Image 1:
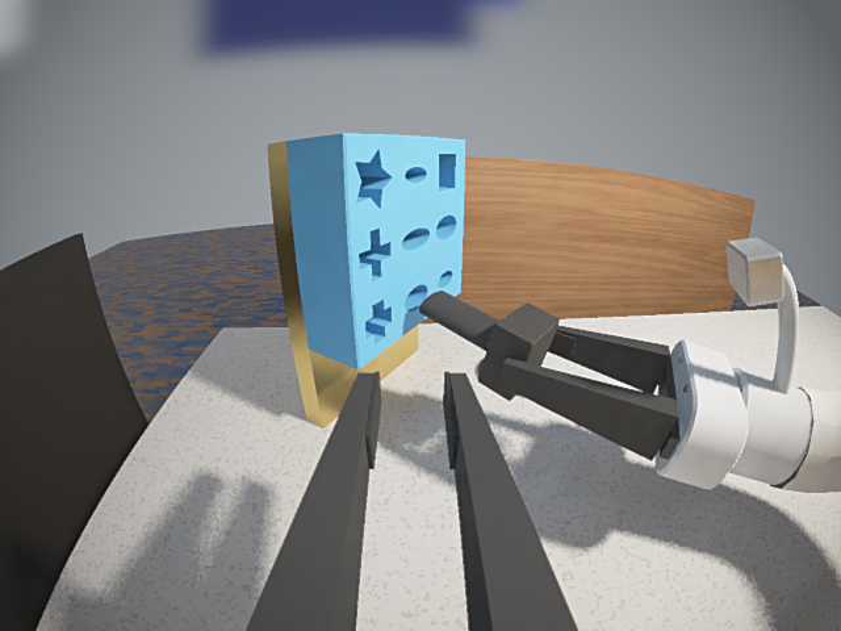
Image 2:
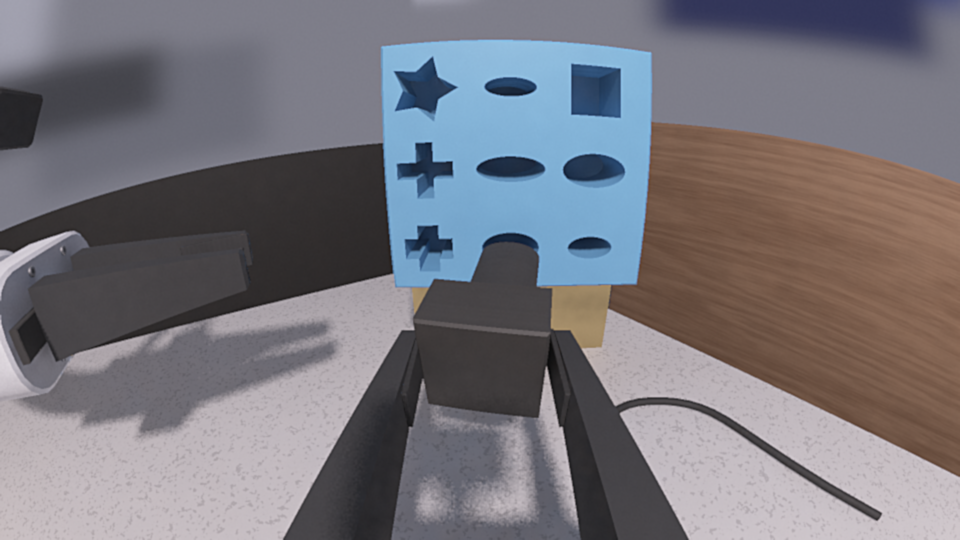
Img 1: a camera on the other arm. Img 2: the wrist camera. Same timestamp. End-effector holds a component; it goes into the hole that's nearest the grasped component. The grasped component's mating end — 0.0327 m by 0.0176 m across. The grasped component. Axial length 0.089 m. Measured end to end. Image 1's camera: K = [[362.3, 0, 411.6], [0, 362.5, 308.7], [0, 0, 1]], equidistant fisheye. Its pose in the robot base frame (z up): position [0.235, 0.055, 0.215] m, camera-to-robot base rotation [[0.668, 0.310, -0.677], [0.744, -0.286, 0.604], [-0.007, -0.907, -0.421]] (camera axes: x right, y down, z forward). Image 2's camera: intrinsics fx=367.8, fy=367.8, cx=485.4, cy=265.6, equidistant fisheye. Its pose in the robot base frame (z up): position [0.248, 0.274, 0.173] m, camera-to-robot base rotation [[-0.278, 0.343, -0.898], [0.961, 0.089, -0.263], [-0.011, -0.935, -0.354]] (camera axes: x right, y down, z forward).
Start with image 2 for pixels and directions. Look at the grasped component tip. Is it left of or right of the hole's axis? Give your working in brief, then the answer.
Leading end at x=510, y=256, hole at x=510, y=247
Gap along the axis ≈ 15.2 mm
Pushed straight in, it lands at x=508, y=248
Its miss has a component of 1.8 px left
Scale that way ≈ 1.69 px/mm
Offset = 1.8 / 1.69 = 1.1 mm
=> Left

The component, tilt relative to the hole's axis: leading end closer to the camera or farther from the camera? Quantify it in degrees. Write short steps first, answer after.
Leading end at x=510, y=256
50 mm back along its center line: x=496, y=311
If it were straight, that would be at x=517, y=295
The difference has a component of 13.6 px farther from the camera
At about 2.06 px/mm, that's 13.6 / 2.06 = 6.6 mm
Its tail end leans asin(6.6 / 50) = 8° that way, so its leading end points closer to the camera
=> Closer, 8°

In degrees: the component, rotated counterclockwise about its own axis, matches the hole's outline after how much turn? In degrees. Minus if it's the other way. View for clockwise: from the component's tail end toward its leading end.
1

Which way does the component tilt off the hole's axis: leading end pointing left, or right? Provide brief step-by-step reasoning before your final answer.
Leading end at x=510, y=256
50 mm back along its center line: x=496, y=311
If it were straight, that would be at x=517, y=295
The difference has a component of 23.5 px left
At about 2.31 px/mm, that's 23.5 / 2.31 = 10.2 mm
Its tail end leans asin(10.2 / 50) = 12° that way, so its leading end points right
=> Right

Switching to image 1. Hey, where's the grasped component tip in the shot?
x=433, y=302

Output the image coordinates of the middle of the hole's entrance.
x=416, y=297

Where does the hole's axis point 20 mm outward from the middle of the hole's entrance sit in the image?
x=439, y=303

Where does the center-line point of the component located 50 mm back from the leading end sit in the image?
x=488, y=332

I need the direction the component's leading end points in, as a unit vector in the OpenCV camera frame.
[-0.73, -0.43, 0.53]

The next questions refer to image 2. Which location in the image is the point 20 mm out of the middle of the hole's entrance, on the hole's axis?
x=512, y=259

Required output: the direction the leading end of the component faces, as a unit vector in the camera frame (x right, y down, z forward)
[0.17, -0.50, 0.85]

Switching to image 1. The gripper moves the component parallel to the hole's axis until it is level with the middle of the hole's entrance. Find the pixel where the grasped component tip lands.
x=416, y=298

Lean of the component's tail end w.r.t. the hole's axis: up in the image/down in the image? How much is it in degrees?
Down, 13°
